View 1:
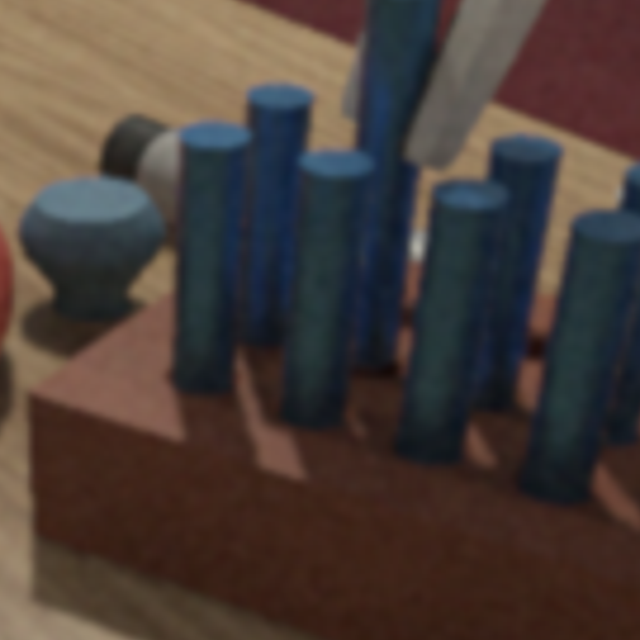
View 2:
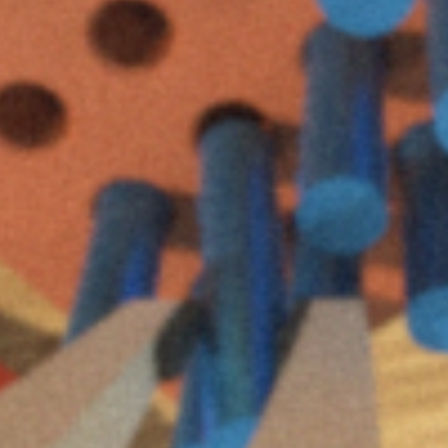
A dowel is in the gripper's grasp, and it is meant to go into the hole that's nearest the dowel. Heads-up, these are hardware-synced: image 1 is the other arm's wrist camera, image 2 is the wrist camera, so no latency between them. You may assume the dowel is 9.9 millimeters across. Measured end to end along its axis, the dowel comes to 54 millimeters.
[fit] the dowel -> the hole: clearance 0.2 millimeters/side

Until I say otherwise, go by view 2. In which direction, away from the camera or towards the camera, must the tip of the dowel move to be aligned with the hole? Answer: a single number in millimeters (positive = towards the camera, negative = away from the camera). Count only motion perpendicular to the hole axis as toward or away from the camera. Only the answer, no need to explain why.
0.9

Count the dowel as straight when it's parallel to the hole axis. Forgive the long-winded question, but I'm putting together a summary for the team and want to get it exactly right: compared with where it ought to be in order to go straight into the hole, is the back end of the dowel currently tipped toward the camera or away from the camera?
Away

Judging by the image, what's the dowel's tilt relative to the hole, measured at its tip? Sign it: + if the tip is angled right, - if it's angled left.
-6°

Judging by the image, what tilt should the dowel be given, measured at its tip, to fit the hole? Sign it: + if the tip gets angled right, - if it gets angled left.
6°
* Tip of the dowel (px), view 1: (366, 349)
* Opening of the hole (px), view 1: (370, 361)
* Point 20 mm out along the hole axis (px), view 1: (385, 234)
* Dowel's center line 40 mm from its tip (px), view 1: (394, 89)
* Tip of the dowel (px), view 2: (237, 152)
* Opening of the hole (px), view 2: (235, 138)
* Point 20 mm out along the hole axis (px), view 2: (224, 223)
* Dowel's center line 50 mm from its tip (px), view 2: (251, 422)
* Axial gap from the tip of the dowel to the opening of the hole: 2.1 mm
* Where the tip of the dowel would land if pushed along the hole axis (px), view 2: (238, 144)
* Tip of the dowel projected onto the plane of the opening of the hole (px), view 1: (365, 362)

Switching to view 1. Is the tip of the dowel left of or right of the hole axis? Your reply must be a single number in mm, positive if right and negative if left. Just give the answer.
-0.7

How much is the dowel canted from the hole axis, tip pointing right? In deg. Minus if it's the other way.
1
